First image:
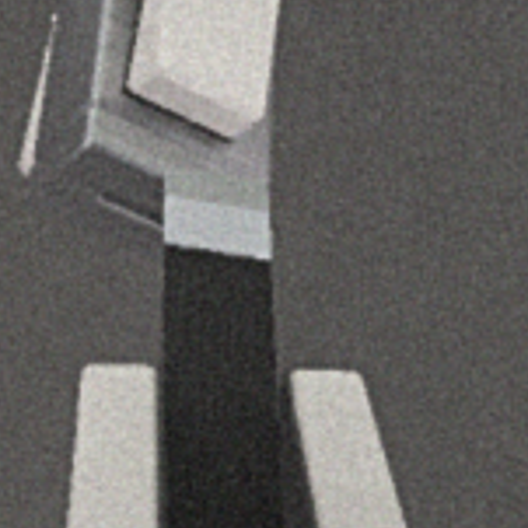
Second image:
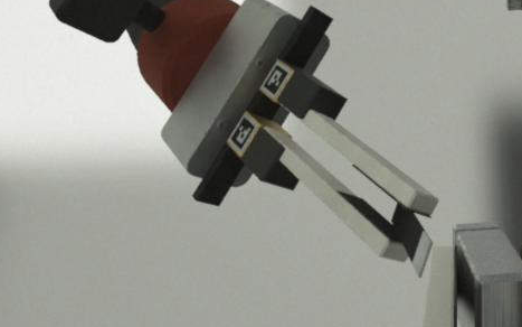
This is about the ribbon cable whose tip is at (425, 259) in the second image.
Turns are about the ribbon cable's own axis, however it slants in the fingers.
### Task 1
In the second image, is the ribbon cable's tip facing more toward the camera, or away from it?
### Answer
Toward

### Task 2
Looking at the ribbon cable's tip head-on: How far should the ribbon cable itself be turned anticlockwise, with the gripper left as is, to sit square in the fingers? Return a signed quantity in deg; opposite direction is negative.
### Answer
-11

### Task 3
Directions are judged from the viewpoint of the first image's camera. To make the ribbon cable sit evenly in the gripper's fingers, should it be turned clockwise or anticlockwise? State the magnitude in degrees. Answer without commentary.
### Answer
Anticlockwise, 11 degrees
